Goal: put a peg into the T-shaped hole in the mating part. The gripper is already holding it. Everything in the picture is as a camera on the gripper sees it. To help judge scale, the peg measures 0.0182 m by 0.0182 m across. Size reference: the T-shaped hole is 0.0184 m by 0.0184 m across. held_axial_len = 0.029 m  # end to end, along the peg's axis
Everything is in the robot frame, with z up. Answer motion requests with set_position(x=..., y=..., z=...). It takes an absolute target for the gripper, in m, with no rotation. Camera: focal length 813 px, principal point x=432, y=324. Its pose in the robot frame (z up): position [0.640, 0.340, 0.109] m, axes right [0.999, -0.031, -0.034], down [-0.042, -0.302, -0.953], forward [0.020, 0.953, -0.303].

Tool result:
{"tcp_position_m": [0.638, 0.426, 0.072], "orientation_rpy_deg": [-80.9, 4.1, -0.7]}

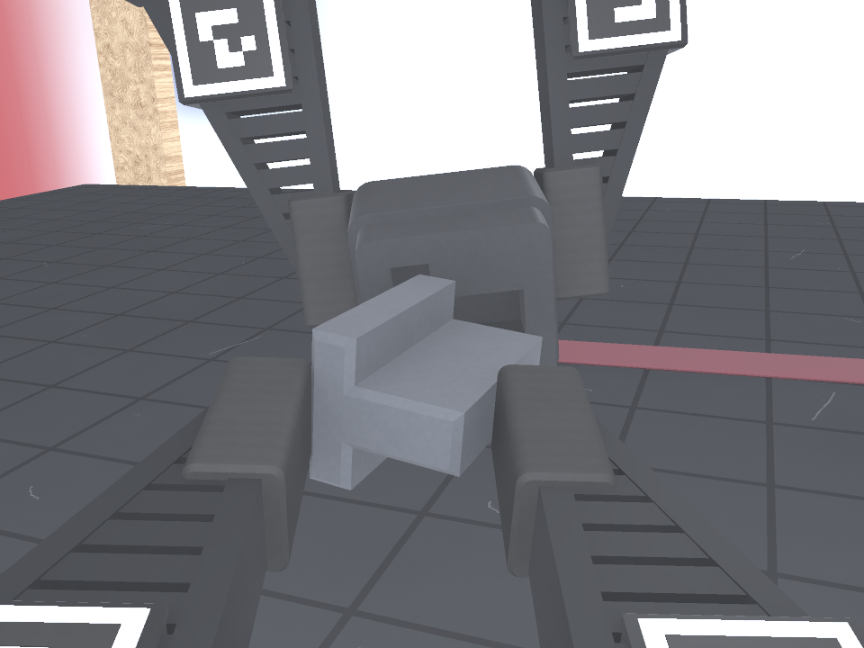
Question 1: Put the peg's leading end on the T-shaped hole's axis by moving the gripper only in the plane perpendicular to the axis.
set_position(x=0.636, y=0.426, z=0.074)
